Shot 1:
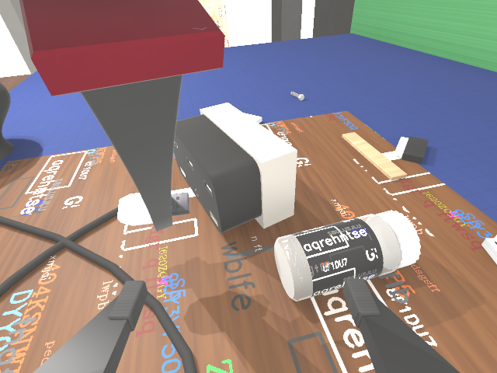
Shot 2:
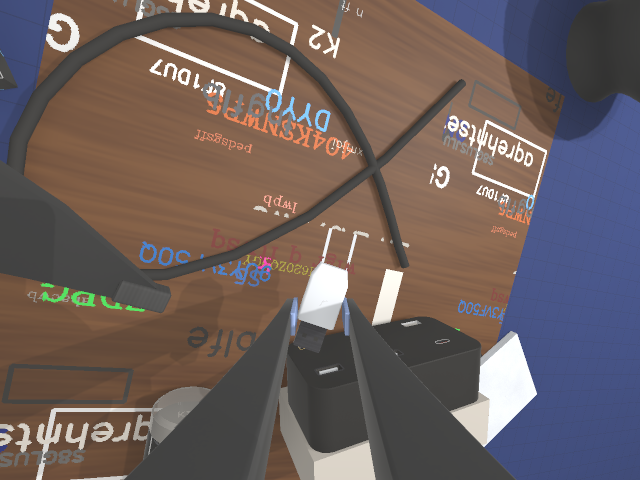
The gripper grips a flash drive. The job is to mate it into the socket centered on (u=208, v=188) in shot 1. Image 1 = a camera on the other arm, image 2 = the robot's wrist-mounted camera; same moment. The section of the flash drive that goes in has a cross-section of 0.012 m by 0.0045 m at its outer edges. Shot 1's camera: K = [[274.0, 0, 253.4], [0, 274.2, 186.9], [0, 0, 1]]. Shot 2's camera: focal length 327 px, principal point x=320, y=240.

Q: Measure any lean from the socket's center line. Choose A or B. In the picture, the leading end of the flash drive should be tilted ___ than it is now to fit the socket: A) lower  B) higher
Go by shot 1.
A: B
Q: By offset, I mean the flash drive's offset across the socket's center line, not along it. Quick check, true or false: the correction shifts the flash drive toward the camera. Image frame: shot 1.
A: False
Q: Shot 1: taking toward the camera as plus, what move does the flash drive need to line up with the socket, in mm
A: -13.7 mm
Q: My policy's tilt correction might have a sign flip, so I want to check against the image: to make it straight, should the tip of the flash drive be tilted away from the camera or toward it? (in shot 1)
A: The tip should be tilted away from the camera.
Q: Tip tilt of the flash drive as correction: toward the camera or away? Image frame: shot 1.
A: As correction, the tip should be tilted 17° away from the camera.
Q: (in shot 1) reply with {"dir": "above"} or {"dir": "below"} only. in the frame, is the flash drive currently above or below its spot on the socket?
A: {"dir": "below"}
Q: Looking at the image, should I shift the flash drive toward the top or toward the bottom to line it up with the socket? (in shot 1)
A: Shift it toward the top of the image.
